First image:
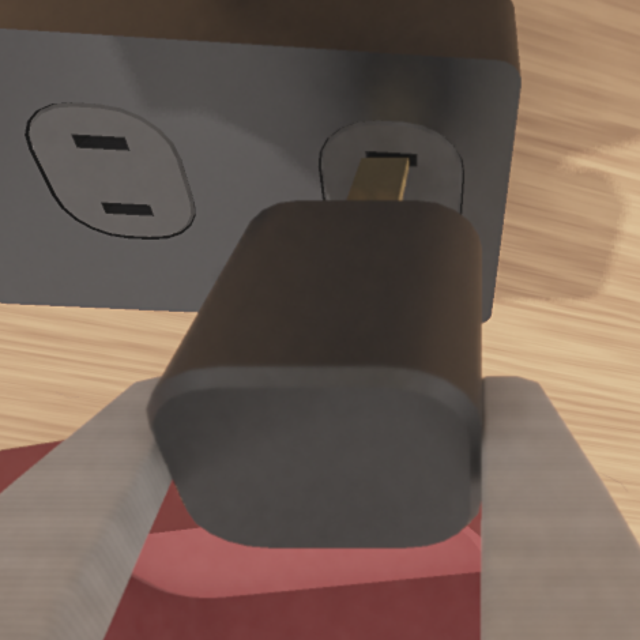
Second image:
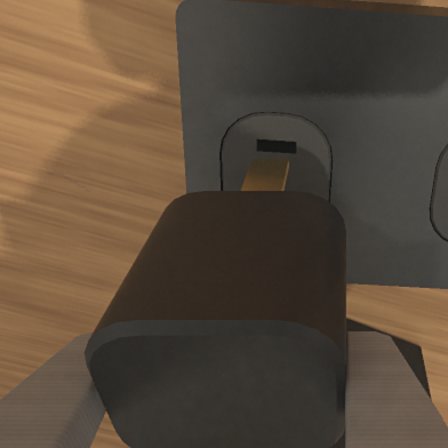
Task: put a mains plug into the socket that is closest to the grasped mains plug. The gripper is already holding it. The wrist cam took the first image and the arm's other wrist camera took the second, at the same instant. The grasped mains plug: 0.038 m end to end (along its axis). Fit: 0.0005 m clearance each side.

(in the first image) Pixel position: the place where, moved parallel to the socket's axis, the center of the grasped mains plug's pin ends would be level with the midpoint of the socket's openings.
(391, 185)

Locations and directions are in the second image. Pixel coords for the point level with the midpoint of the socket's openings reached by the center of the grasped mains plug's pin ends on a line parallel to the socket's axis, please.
(276, 184)

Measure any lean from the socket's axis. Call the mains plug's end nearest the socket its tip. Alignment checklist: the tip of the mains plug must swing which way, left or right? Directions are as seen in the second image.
right

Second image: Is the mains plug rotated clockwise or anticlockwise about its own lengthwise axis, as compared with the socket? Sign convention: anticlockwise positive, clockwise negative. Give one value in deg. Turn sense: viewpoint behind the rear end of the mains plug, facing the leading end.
4

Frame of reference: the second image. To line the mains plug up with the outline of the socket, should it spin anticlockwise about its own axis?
no

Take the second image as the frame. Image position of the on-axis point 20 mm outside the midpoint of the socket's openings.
(255, 240)

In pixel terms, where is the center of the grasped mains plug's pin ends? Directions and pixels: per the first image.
(389, 199)

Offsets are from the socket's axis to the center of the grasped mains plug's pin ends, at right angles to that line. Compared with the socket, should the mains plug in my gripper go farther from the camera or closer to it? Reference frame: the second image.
It should go closer to the camera.

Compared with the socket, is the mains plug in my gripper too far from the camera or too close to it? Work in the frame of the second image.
It's too far from the camera.

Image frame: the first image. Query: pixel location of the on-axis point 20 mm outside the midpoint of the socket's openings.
(369, 308)

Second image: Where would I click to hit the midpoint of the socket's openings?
(276, 177)

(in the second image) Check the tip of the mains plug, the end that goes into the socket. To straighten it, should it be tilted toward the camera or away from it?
Away from it

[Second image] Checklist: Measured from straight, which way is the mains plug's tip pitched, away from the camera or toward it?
The tip is pitched 7° toward the camera.

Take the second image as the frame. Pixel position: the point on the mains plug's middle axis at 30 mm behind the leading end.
(237, 336)

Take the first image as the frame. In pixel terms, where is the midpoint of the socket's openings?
(392, 192)

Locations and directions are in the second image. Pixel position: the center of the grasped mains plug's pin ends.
(273, 191)

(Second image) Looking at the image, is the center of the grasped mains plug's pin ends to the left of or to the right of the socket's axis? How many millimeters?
0 mm
